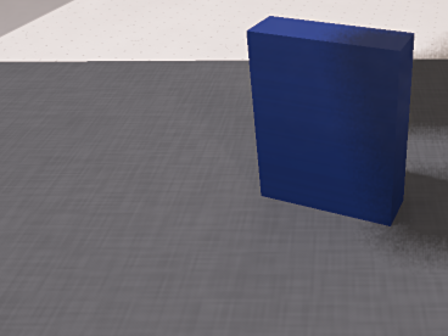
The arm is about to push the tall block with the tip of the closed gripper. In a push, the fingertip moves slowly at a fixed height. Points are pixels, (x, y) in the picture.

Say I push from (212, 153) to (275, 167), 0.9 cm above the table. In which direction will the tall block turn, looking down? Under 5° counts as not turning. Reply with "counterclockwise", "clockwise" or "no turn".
no turn
